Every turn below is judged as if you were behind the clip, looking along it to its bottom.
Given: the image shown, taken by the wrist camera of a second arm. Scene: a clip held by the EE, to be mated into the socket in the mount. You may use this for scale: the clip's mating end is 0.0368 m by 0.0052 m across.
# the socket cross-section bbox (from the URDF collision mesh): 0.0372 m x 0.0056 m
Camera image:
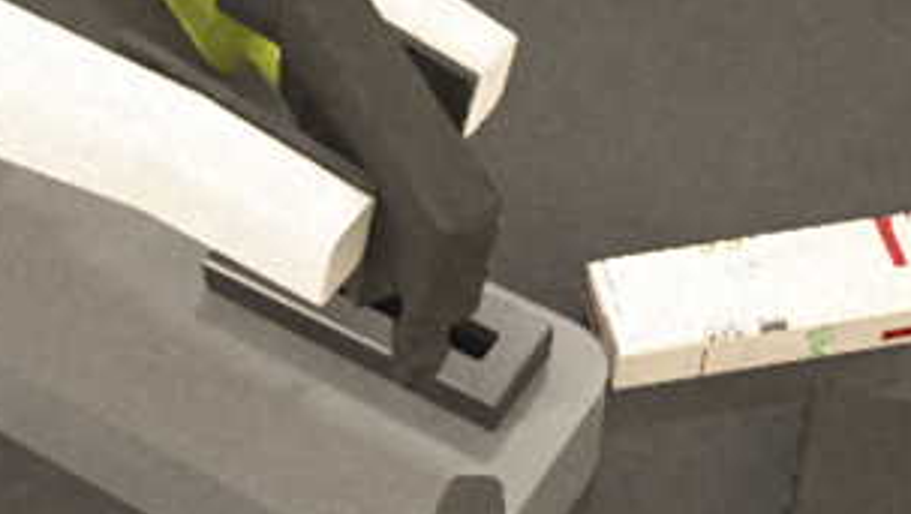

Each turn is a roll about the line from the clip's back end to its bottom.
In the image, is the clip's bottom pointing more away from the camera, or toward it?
Away
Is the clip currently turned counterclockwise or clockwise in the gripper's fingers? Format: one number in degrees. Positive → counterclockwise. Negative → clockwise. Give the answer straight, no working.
-29.8
